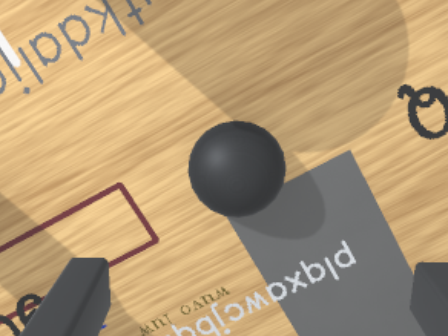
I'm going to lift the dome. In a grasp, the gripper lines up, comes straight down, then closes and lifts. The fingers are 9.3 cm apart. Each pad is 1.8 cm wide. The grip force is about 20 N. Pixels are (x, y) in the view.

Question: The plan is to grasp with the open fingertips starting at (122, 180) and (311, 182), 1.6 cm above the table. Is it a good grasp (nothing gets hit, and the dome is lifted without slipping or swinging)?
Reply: No.
